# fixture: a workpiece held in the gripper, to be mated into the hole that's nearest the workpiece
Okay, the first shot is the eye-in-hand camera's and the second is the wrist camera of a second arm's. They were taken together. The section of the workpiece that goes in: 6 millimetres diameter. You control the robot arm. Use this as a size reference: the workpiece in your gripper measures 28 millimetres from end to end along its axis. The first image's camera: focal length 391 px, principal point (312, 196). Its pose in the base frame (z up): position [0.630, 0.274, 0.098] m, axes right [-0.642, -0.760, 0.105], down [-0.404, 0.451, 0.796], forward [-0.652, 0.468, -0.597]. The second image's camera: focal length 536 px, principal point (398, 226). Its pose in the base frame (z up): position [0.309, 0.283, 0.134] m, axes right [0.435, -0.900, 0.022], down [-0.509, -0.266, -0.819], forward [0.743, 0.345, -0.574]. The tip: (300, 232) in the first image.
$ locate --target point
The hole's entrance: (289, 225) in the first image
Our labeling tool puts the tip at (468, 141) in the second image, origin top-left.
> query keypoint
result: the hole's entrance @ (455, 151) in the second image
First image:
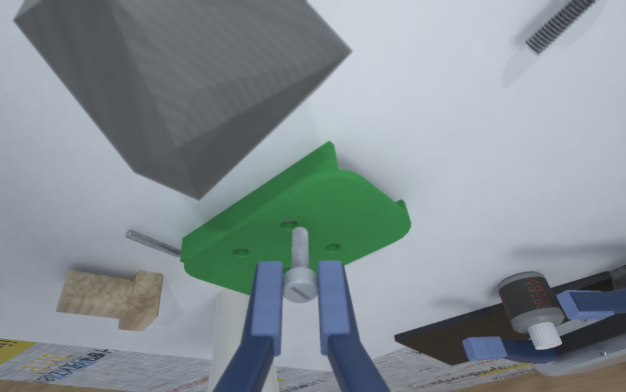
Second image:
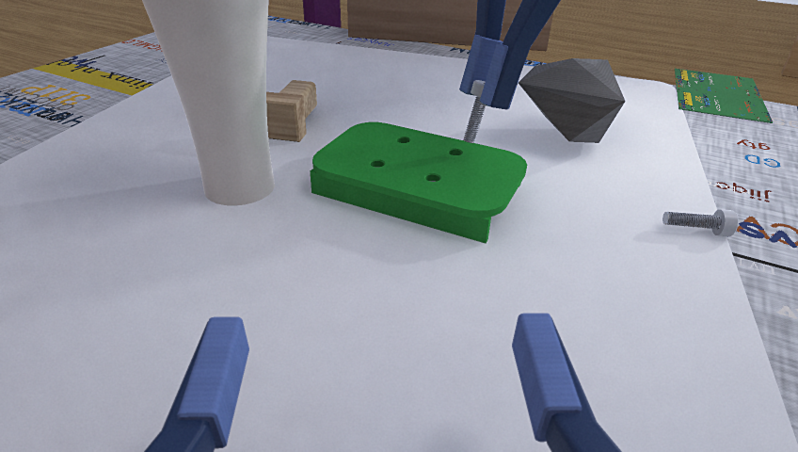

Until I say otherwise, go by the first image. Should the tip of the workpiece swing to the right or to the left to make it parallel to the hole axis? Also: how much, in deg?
4° left
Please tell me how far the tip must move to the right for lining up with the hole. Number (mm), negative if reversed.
-4
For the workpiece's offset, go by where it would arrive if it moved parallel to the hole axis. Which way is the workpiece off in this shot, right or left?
It's off to the right.
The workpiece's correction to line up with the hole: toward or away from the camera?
Away
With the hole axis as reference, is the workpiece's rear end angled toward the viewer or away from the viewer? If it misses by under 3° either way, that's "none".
toward
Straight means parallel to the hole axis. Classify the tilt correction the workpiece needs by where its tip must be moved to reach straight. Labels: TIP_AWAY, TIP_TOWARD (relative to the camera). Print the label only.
TIP_TOWARD
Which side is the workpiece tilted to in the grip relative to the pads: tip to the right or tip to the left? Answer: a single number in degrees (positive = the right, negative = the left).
0
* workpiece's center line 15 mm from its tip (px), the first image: (300, 262)
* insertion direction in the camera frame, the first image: [-0.11, -0.80, 0.60]
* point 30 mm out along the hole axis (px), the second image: (460, 92)
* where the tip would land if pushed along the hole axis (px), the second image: (467, 153)
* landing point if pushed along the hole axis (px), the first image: (298, 218)
